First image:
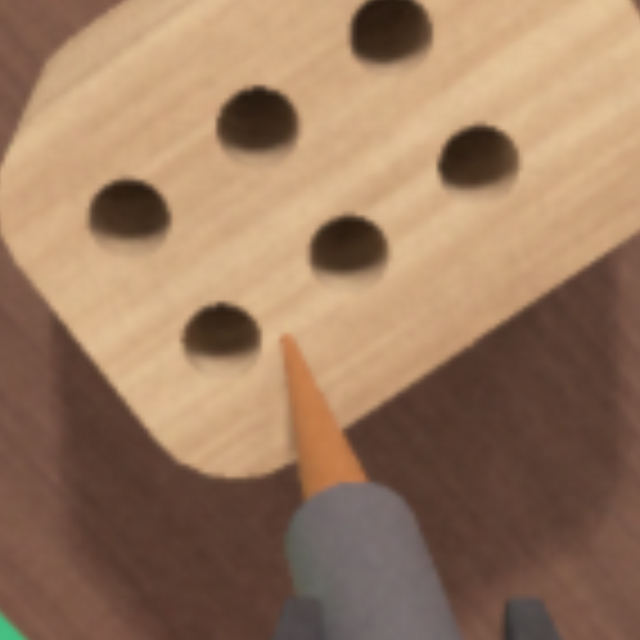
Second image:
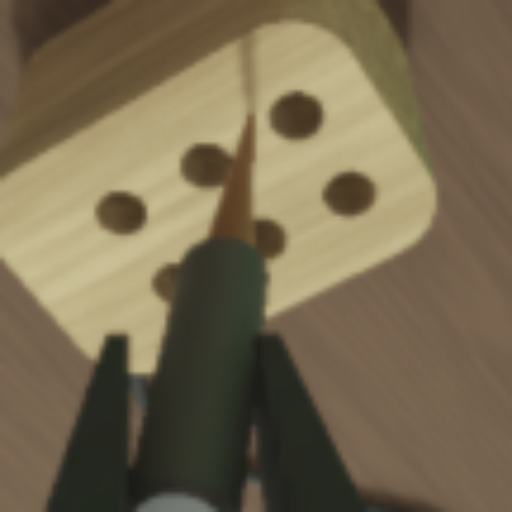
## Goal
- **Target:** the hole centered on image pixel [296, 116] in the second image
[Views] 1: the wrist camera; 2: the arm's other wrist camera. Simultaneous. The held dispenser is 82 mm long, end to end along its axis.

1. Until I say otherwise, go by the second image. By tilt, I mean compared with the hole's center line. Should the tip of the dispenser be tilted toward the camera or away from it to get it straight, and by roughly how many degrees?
Toward the camera, 4°

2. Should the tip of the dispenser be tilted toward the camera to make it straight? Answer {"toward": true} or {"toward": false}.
{"toward": true}

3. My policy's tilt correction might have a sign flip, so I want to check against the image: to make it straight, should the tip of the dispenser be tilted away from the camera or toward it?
The tip should be tilted toward the camera.

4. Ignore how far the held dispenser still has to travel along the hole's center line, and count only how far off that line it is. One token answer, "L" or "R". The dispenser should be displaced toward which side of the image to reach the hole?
R

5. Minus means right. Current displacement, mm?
6 mm

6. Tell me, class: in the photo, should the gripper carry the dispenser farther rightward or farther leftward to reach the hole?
It should carry it farther rightward.

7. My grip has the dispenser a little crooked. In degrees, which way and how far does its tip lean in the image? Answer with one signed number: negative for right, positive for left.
-4°

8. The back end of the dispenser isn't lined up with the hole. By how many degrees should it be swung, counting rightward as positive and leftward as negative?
+4°
